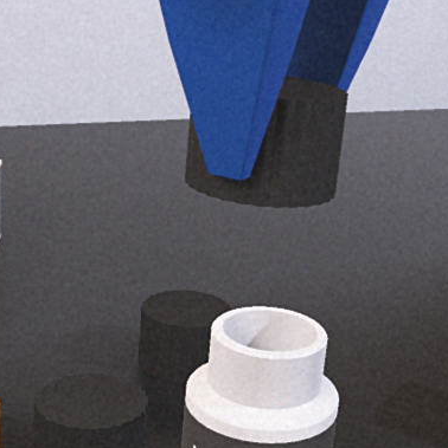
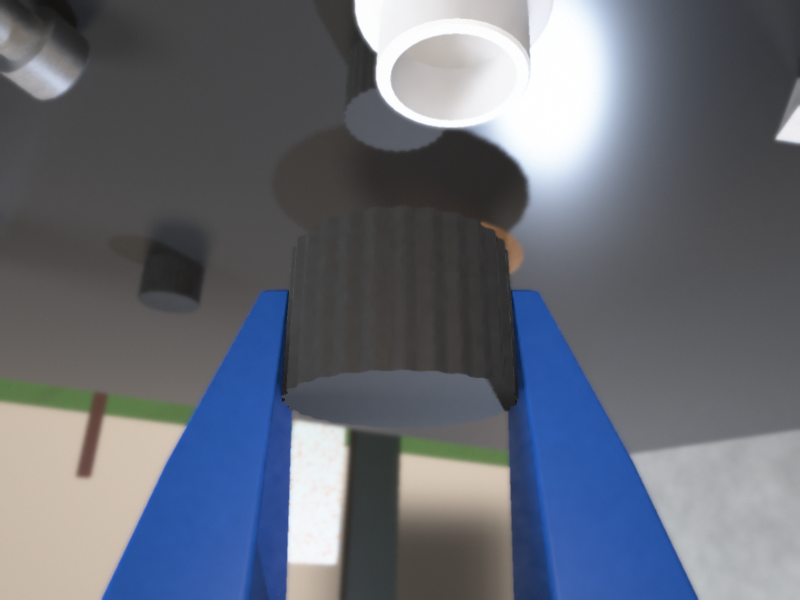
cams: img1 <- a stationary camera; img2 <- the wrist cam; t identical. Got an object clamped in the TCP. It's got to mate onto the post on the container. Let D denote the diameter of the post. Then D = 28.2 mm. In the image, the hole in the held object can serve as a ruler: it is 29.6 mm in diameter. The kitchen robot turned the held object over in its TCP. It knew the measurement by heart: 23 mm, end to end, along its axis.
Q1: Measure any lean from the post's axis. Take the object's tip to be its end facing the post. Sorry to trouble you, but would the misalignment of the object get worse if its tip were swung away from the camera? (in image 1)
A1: No
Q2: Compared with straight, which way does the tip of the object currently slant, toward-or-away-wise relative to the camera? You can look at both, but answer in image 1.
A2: Toward the camera
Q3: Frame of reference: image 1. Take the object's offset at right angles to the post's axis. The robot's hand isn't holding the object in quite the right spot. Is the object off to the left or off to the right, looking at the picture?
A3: It's off to the left.
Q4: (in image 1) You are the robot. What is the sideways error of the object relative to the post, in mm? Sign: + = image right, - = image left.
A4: -5.8 mm
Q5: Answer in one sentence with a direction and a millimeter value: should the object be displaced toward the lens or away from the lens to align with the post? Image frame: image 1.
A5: It should be displaced 6.7 mm away from the lens.
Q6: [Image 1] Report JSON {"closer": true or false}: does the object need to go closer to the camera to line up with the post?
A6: {"closer": false}
